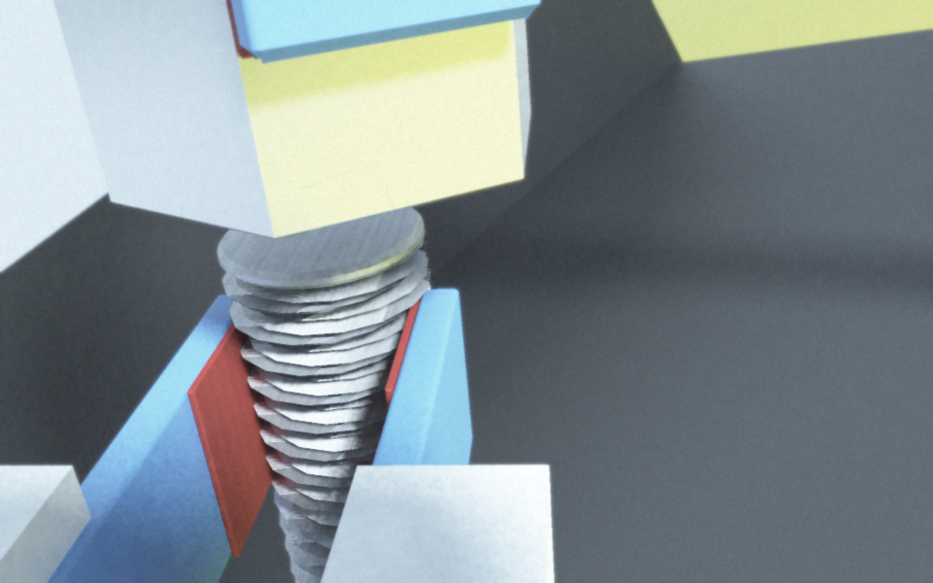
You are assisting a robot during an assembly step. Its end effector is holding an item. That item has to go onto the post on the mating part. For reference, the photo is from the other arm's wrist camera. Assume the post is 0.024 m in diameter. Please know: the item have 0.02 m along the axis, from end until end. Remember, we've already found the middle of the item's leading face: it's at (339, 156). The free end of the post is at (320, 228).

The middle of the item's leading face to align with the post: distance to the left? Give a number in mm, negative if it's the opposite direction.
3.2
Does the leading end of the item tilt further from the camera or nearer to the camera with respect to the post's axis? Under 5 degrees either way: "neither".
neither
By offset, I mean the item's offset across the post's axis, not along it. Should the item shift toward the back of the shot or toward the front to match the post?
Toward the back
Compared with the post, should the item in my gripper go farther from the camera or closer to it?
It should go farther from the camera.
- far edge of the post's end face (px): (316, 195)
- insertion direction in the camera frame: [0.08, 0.88, 0.47]
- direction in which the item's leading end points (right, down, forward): [0.09, 0.90, 0.44]
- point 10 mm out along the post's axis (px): (305, 142)
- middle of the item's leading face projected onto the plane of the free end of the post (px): (352, 242)
